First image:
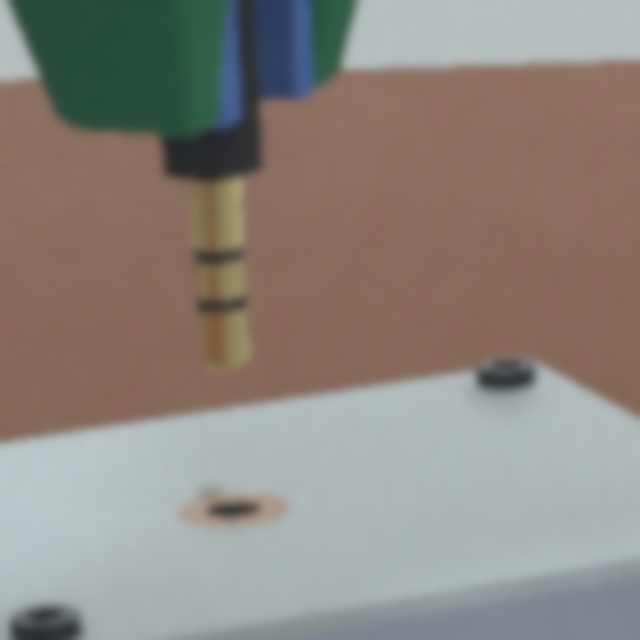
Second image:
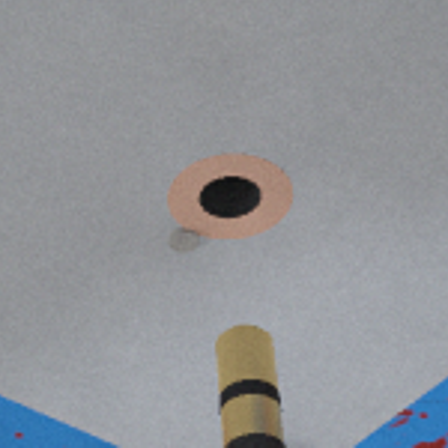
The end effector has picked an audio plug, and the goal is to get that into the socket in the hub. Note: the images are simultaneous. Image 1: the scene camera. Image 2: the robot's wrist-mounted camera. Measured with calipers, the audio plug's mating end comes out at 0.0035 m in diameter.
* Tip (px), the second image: (243, 336)
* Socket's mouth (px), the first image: (233, 510)
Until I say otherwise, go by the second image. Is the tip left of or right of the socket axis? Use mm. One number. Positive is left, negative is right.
0
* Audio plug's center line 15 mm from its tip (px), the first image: (212, 155)
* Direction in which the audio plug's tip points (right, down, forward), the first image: [0.06, 0.92, 0.39]
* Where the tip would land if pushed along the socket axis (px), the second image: (230, 196)
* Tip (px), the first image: (225, 365)
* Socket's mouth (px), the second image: (230, 197)
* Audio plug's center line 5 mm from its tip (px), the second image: (250, 409)
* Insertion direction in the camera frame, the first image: [0.06, 0.92, 0.39]
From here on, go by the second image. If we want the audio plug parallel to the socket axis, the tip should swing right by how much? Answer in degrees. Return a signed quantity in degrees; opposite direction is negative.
0
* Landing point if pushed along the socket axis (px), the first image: (233, 510)
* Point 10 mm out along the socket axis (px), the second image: (242, 326)
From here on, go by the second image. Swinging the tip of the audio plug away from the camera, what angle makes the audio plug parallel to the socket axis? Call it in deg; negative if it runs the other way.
0
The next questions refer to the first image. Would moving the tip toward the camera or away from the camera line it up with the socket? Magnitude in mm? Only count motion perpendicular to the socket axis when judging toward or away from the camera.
0 mm
